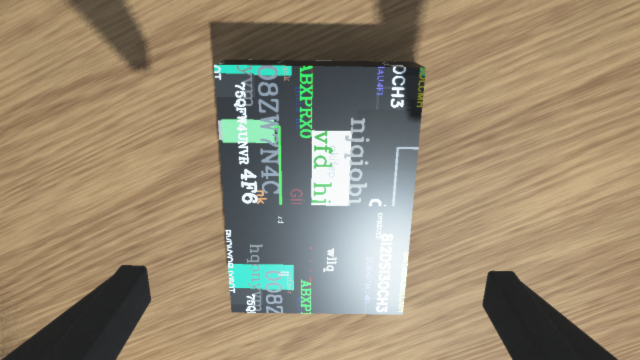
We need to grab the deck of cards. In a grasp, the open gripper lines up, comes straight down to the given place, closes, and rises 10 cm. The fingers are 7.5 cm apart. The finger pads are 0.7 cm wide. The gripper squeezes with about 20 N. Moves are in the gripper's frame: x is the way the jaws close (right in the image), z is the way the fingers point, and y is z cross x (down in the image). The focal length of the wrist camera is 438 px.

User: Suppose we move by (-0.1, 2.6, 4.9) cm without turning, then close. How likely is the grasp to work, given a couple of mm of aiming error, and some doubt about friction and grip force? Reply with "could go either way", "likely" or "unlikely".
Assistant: could go either way

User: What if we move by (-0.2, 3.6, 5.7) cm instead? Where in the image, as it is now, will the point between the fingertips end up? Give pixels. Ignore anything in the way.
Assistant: (312, 281)

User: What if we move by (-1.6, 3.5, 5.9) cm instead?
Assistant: (275, 274)

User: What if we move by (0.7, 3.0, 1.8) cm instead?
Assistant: (342, 340)

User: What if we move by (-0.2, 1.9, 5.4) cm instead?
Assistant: (310, 244)
